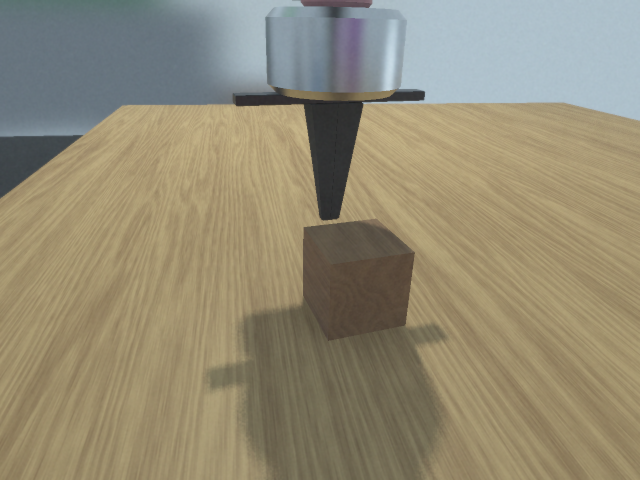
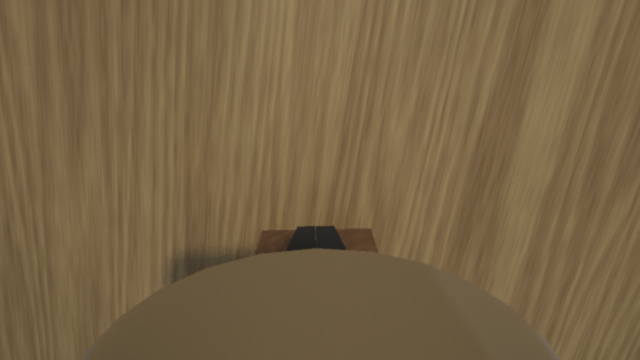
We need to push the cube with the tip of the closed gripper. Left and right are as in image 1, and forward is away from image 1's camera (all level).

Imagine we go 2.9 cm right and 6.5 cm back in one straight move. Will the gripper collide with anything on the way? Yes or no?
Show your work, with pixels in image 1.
Path of the gripper's tip: [329, 219] to [382, 265]
Height above the table: 4.5 cm to 4.5 cm
After 1.9 cm, a finger hits the cube at [353, 221].
Answer: Yes
